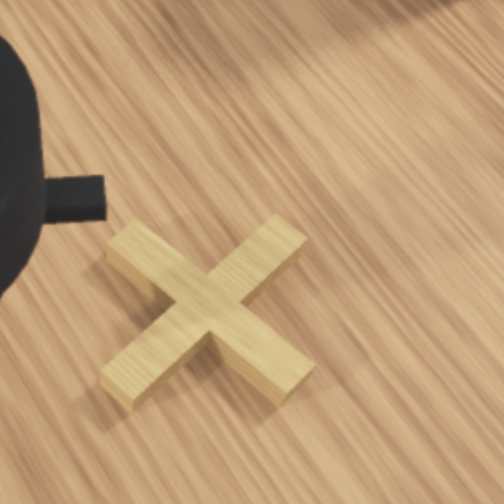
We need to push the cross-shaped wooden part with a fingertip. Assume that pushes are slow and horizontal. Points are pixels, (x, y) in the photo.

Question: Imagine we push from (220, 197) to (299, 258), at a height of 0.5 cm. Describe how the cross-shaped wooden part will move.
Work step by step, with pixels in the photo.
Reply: In the photo, it goes mostly right.
The center of mass is at (206, 310).
The push's line passes above the center of mass.
Pushing right, above the center of mass, turns it clockwise.
Answer: It slides, and turns clockwise by about 25° (seen from above).
